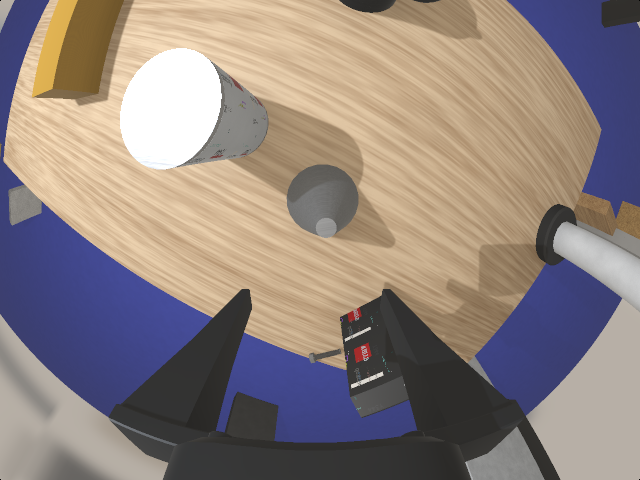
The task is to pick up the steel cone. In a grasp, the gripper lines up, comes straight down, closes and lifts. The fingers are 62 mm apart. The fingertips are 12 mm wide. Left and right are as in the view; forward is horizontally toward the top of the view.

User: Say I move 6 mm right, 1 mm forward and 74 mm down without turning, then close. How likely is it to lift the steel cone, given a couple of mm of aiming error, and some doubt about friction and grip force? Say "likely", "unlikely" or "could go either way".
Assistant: unlikely

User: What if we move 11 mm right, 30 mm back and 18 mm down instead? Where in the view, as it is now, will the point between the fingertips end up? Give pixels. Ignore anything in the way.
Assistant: (335, 322)

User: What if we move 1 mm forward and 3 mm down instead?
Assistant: (316, 294)
